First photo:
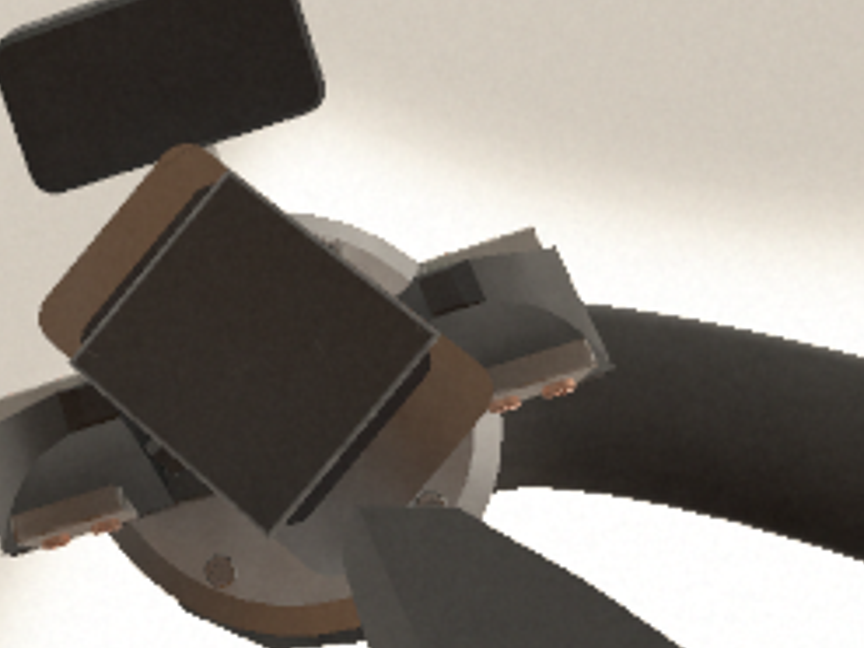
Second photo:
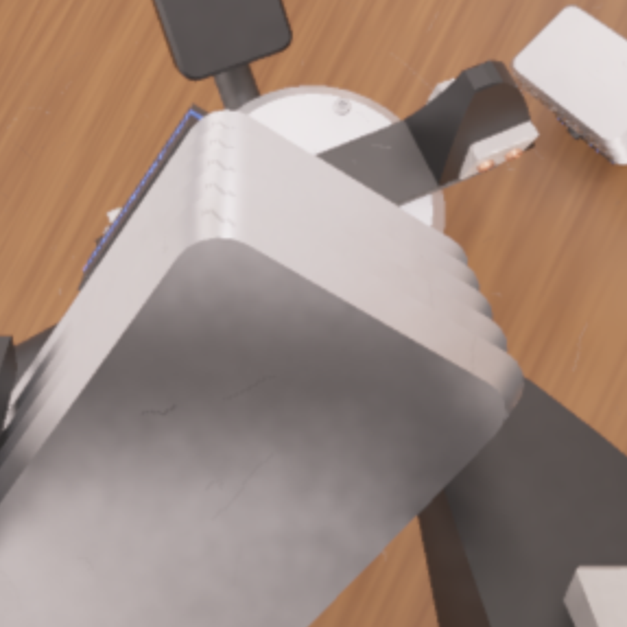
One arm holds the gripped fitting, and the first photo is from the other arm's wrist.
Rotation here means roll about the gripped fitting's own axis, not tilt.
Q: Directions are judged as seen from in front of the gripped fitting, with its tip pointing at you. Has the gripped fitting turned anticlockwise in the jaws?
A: yes
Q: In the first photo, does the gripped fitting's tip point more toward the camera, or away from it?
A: toward
